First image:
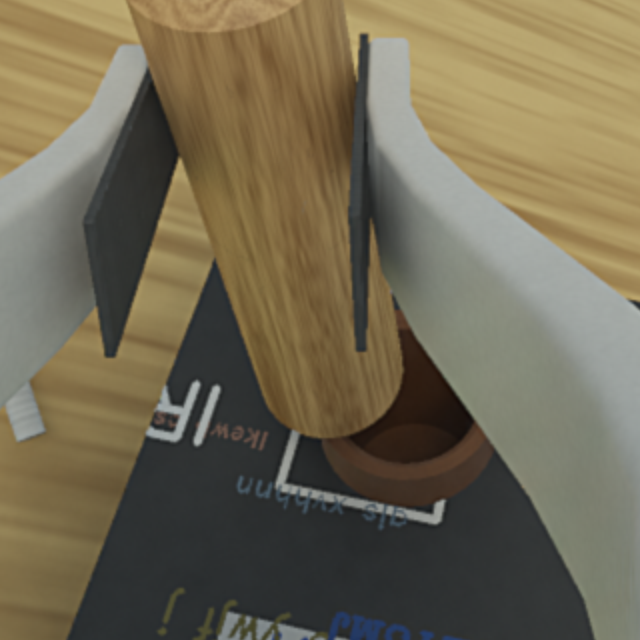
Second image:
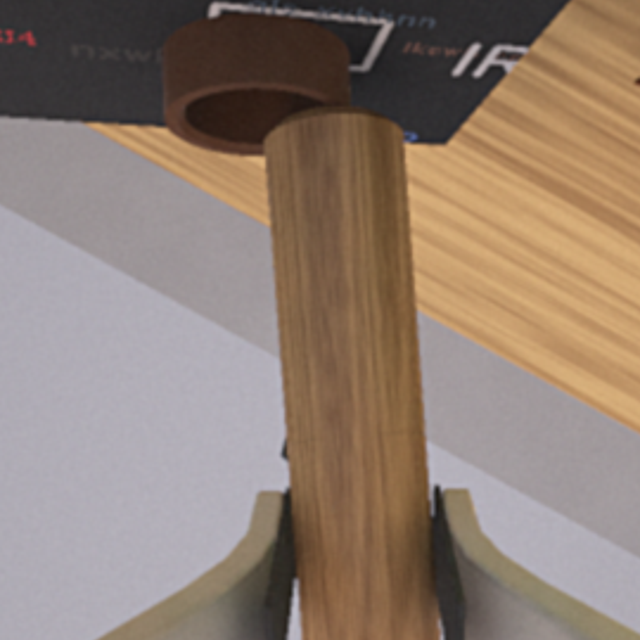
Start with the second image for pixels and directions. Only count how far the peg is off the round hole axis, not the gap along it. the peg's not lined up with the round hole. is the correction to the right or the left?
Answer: to the left

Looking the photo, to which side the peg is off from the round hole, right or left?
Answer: Right

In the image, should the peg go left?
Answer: Yes

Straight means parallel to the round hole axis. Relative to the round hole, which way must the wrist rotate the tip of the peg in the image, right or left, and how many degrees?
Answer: Right, 2.3 degrees

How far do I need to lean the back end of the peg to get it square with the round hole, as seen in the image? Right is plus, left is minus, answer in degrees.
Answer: -2.3°

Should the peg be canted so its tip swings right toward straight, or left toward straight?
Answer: Right

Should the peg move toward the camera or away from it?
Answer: toward

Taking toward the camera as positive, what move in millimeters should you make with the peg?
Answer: 1.9 mm

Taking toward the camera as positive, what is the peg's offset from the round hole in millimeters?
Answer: -1.9 mm
